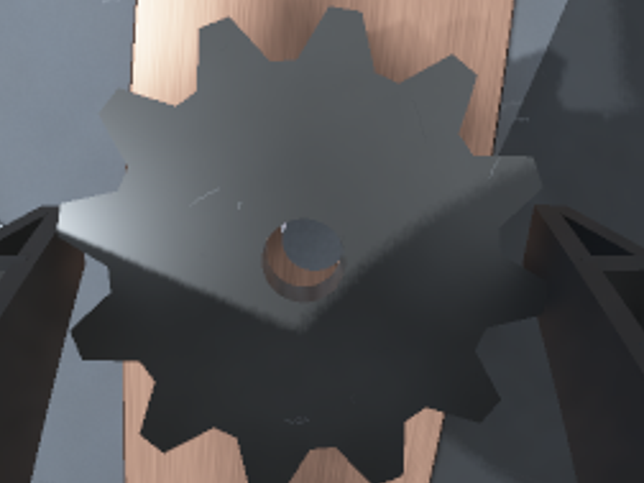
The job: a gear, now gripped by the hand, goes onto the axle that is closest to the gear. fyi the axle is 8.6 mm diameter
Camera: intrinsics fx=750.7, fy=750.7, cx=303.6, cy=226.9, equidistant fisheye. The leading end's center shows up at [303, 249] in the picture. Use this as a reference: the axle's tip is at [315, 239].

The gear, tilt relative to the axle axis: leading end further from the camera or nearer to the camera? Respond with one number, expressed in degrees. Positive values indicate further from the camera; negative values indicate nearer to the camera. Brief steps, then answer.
If it were straight, the gear would be seen about 19° from end-on
It's seen about 7° from end-on
Its rear end leans 19 - 7 = 12° nearer to the camera, so its leading end points further from the camera
So: 12
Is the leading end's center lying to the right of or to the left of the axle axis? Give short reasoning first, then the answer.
Leading end at [303, 249], axle at [315, 239]
Gap along the axis ≈ 8.1 mm
Pushed straight on, it lands at [303, 229]
Its miss has a component of 11.3 px to the left
Scale that way ≈ 7.71 px/mm
Offset = 11.3 / 7.71 = 1.5 mm
So: Left
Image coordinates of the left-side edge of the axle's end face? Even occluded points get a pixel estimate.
[282, 241]
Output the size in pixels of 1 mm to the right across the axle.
7.7
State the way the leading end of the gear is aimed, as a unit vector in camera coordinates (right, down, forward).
[0.00, -0.09, 1.00]
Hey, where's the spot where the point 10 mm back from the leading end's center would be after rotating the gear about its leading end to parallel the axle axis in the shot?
[305, 280]
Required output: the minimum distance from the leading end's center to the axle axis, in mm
2.1 mm
